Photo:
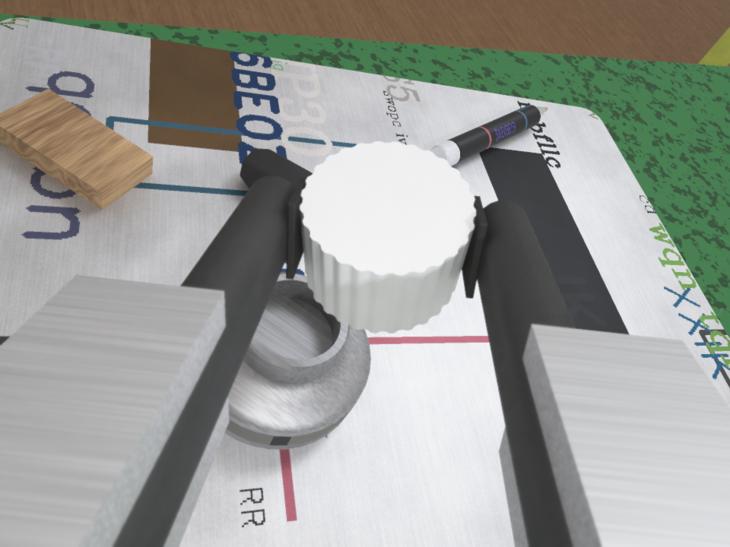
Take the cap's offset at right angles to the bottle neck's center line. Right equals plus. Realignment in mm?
-16.5 mm
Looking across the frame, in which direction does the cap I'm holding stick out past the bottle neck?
To the right.
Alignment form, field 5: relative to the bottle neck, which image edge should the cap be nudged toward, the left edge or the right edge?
Left edge
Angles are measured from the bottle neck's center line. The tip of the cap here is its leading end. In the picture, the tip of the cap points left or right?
right
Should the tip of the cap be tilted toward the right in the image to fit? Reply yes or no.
no
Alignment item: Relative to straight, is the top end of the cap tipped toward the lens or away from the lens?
The top end is tipped 8° toward the lens.
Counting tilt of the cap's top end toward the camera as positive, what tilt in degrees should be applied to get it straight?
-8°
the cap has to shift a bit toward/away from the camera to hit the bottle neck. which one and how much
away, 2.1 mm
